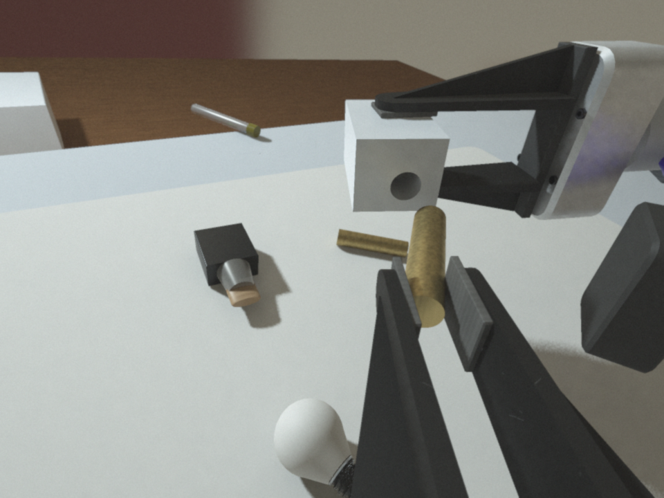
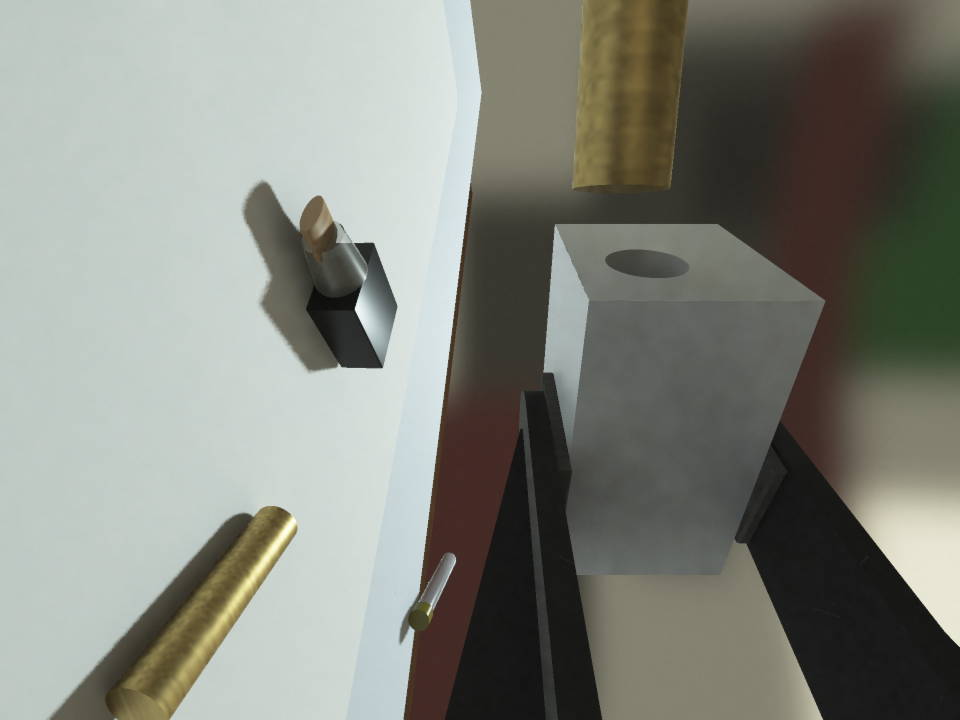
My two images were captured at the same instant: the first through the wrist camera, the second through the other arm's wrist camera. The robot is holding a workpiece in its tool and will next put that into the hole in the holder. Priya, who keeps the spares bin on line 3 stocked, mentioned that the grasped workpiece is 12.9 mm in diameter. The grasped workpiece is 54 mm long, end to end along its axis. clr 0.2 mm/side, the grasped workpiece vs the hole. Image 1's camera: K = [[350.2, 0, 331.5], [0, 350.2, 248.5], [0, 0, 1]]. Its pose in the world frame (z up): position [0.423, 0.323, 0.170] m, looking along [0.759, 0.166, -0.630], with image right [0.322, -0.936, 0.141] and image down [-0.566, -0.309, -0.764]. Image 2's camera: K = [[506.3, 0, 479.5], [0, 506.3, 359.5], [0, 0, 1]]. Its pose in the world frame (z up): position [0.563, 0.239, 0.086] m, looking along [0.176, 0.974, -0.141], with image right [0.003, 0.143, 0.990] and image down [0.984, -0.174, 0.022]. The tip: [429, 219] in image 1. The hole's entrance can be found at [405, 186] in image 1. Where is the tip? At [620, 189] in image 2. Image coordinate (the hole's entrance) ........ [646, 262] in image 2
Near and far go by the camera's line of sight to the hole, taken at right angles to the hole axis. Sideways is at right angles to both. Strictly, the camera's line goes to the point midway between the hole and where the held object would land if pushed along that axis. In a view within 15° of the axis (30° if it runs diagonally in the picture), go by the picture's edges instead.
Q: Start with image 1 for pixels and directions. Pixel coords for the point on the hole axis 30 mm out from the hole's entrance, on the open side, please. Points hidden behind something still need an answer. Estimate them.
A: [423, 224]

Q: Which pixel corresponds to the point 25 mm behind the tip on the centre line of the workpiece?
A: [426, 254]

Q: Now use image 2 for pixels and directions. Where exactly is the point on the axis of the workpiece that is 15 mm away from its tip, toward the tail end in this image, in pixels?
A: [629, 67]

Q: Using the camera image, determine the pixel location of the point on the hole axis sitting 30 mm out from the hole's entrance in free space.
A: [684, 48]

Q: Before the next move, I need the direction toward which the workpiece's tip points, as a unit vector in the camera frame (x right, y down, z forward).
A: [-0.01, 0.97, 0.24]

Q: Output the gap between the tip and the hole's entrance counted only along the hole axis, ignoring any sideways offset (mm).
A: 13.6

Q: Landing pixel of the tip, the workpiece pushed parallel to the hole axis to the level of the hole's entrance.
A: [607, 282]

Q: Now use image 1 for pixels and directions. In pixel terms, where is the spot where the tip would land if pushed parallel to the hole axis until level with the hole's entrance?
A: [421, 203]

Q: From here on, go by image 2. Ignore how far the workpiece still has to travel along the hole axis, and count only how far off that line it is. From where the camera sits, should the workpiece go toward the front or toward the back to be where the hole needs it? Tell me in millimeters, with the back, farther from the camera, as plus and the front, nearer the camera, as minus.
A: +10.3 mm

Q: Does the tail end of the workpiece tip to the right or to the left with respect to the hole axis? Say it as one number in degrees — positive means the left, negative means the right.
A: 4

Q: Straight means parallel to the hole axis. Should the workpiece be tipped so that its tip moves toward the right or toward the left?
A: Its tip should move toward the left.

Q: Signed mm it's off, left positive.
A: 5.4 mm

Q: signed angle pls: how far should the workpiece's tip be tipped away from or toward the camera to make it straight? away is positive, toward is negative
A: +17°

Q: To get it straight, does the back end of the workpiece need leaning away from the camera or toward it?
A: Toward the camera

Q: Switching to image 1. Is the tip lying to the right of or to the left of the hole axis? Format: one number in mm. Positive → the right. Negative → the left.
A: 3.1

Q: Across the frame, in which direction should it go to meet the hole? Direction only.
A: left

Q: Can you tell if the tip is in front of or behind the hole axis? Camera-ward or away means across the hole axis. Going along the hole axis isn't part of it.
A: Behind

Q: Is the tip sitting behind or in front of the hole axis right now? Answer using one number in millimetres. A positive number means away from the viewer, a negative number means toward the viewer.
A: 11.3
